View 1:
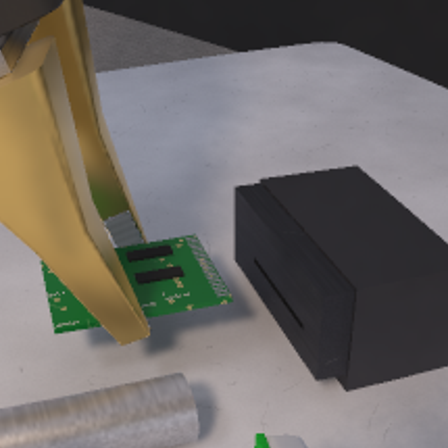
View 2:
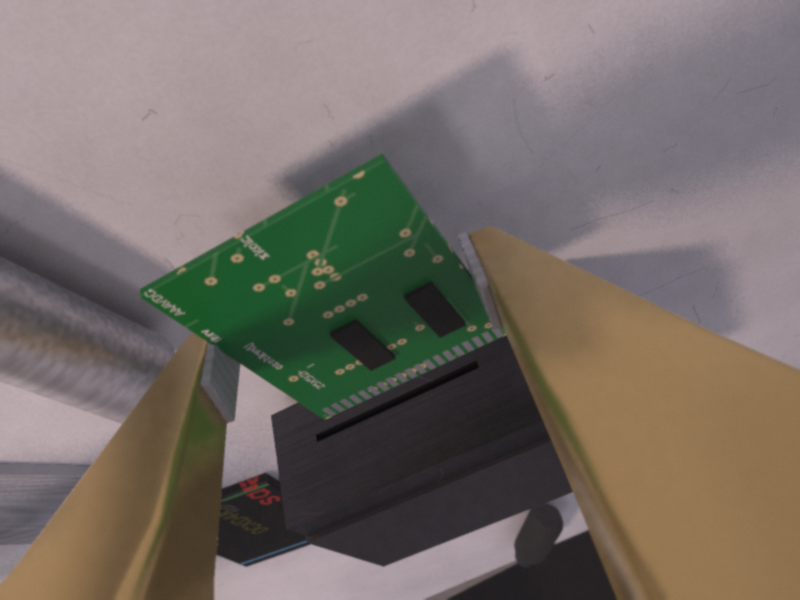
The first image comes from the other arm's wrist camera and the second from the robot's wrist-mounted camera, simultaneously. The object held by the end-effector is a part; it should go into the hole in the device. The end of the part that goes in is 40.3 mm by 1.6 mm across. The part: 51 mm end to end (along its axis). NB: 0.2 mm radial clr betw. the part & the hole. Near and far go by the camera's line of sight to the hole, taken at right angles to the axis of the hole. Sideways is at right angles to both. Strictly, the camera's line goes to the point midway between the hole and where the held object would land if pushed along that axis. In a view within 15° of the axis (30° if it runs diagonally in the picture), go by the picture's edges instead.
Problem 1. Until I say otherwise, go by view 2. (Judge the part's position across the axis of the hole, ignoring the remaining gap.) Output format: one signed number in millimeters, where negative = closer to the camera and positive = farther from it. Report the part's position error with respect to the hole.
-10.9

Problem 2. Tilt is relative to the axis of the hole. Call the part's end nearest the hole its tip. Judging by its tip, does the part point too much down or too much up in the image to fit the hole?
down
